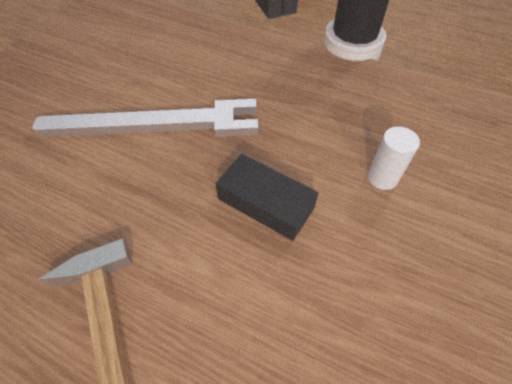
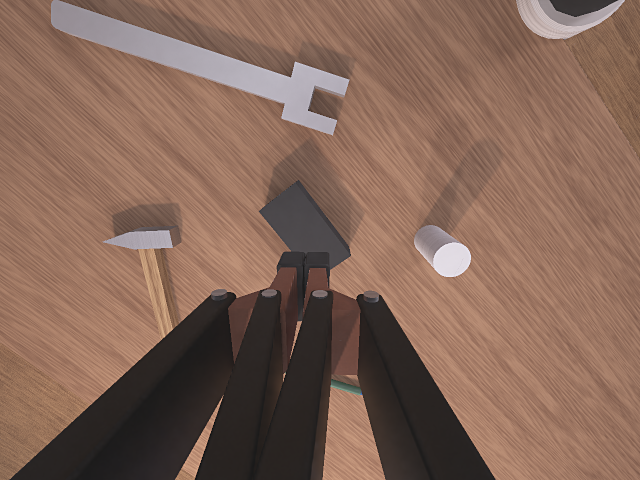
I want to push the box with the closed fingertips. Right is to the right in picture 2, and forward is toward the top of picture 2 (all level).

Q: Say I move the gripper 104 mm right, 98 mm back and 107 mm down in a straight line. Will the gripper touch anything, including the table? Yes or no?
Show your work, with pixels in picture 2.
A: Path of the gripper's tip: [306, 278] to [433, 329]
Height above the table: 200 mm to 93 mm
Nothing is in the way.
Answer: No
